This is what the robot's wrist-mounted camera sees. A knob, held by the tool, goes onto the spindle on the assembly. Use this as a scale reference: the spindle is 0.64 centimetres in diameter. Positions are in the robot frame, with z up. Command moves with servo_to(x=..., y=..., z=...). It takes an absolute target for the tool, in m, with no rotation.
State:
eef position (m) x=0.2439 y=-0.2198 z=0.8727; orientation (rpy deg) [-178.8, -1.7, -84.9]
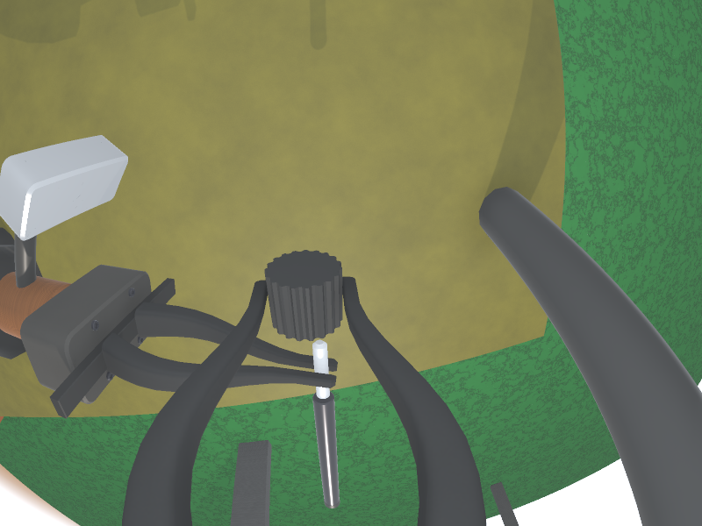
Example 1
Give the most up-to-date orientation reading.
[-178.8, -1.7, -84.9]

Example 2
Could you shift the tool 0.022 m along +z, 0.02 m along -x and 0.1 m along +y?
servo_to(x=0.2239, y=-0.1198, z=0.8947)
